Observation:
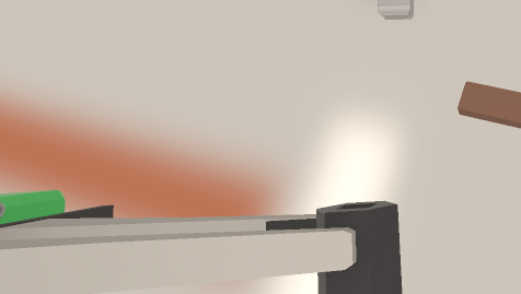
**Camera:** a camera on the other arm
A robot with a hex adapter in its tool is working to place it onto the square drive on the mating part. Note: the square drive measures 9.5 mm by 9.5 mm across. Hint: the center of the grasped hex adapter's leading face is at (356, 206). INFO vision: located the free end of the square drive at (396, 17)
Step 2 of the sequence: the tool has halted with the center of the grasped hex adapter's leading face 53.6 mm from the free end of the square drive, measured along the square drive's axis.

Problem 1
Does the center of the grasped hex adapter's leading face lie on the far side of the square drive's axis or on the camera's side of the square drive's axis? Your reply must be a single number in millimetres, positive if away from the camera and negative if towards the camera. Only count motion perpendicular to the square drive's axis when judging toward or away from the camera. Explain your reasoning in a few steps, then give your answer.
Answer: Leading end at (356, 206), square drive at (396, 17)
Gap along the axis ≈ 53.6 mm
Pushed straight on, it lands at (359, 18)
Its miss has a component of 1.5 px away from the camera
Scale that way ≈ 0.61 px/mm
Offset = 1.5 / 0.61 = 2.5 mm
Answer: 2.5
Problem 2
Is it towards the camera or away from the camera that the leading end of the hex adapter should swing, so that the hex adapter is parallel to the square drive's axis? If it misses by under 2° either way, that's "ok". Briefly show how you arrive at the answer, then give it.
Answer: Leading end at (356, 206)
20 mm back along its center line: (359, 282)
If it were straight, that would be at (355, 282)
The difference has a component of 1.1 px towards the camera
At about 1.13 px/mm, that's 1.1 / 1.13 = 1.0 mm
Its rear end leans asin(1.0 / 20) = 3° that way, so its leading end points away from the camera
Answer: towards
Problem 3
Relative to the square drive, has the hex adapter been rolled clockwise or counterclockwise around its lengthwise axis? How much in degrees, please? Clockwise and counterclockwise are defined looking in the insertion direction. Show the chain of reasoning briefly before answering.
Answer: Across its leading end, its midline runs from (318, 208) to (395, 204)
Matched to the square drive, that would run from (318, 208) to (395, 203)
So it's rolled about 2° counterclockwise
Answer: 2° counterclockwise
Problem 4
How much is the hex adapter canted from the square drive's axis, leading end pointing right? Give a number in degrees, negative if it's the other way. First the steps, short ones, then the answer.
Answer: Leading end at (356, 206)
20 mm back along its center line: (359, 282)
If it were straight, that would be at (355, 282)
The difference has a component of 4.0 px right
At about 3.71 px/mm, that's 4.0 / 3.71 = 1.1 mm
Its rear end leans asin(1.1 / 20) = 3° that way, so its leading end points left
Answer: -3
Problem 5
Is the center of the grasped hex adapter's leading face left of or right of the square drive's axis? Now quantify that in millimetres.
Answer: 10.7 mm left
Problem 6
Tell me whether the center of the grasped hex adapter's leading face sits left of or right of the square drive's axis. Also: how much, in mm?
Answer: 10.7 mm left
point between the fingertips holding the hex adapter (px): (365, 237)
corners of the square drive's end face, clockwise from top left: (380, 15), (407, 14), (411, 19), (385, 19)
